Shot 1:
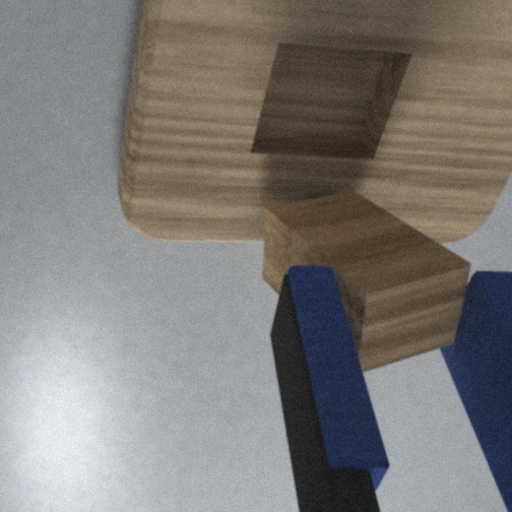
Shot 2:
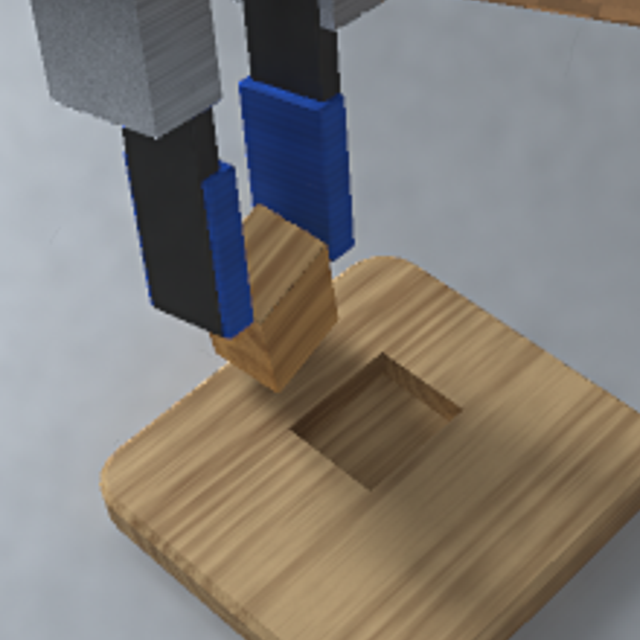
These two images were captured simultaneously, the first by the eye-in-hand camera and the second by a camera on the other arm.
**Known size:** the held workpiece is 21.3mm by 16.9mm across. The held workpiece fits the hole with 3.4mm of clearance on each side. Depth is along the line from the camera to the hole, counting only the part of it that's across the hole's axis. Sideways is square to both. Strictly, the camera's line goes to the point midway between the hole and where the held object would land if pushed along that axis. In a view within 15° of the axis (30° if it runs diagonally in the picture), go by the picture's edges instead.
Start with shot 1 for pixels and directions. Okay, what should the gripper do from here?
Tilt the held workpiece's back end 13.5° left, pivoting on its leading end. Turn it 7.7° clockwise, as seen from its back end. Shift the held workpiece 19.7 mm right and 20.0 mm towards the camera. Then slide it straight in.
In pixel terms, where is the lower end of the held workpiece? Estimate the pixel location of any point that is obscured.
(306, 233)
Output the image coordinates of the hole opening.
(329, 104)
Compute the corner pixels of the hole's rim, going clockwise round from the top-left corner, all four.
(278, 42), (412, 53), (373, 158), (250, 153)
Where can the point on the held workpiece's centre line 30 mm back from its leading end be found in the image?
(407, 314)
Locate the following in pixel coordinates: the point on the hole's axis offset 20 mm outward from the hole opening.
(378, 153)
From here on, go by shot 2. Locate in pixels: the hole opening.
(376, 419)
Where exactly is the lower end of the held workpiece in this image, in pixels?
(277, 337)
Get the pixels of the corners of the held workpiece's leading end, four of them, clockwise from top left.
(276, 281), (338, 320), (278, 394), (215, 354)
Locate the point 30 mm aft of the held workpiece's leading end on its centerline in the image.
(260, 266)
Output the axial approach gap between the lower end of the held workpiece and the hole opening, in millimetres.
5.3 mm
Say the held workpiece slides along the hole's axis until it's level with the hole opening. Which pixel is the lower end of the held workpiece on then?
(280, 353)
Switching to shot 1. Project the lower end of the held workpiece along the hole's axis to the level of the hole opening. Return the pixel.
(297, 219)
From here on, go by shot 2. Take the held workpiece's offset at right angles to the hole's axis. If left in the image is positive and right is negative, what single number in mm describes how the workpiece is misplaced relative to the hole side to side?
+18.6 mm
